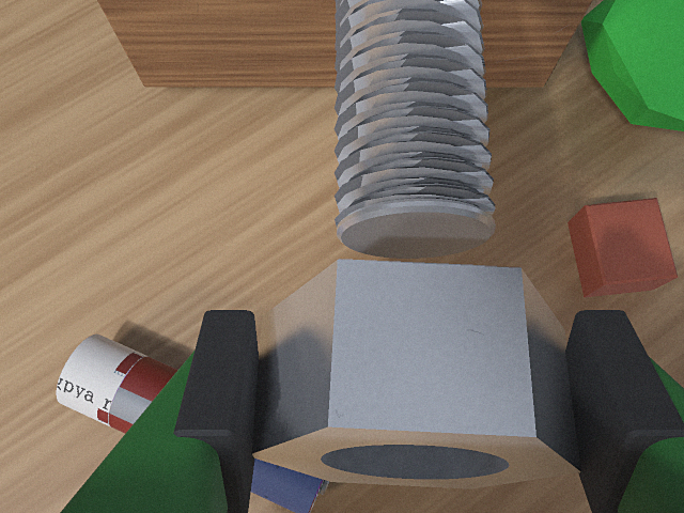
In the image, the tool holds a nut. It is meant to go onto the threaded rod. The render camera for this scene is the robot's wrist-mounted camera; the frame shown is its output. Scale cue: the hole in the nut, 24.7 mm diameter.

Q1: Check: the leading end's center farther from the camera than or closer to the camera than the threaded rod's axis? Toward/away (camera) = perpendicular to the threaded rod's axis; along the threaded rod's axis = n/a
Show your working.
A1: Leading end at [413, 320], threaded rod at [415, 237]
Gap along the axis ≈ 11.5 mm
Pushed straight on, it lands at [410, 246]
Its miss has a component of 8.1 px farther from the camera
Scale that way ≈ 2.03 px/mm
Offset = 8.1 / 2.03 = 4.0 mm
Answer: Farther
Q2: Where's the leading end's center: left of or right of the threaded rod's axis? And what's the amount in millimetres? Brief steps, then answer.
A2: Leading end at [413, 320], threaded rod at [415, 237]
Gap along the axis ≈ 11.5 mm
Pushed straight on, it lands at [410, 246]
Its miss has a component of 4.7 px left
Scale that way ≈ 6.74 px/mm
Offset = 4.7 / 6.74 = 0.7 mm
Answer: Left, 0.7 mm
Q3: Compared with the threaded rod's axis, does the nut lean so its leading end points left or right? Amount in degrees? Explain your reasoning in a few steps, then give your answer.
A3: Leading end at [413, 320]
20 mm back along its center line: [413, 460]
If it were straight, that would be at [417, 463]
The difference has a component of 3.8 px left
At about 7.41 px/mm, that's 3.8 / 7.41 = 0.5 mm
Its back end leans asin(0.5 / 20) = 1° that way, so its leading end points right
Answer: Right, 1 deg
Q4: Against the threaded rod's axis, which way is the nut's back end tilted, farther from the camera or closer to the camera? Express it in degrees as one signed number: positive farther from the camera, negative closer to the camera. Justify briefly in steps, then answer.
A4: If it were straight, the nut would be seen about 79° from end-on
It's seen about 68° from end-on
Its back end leans 79 - 68 = 11° closer to the camera, so its leading end points farther from the camera
Answer: -11
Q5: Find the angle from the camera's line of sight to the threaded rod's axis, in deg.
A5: 72 deg
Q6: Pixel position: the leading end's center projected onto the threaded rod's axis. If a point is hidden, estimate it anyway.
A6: [417, 315]
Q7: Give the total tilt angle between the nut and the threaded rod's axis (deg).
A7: 11 deg
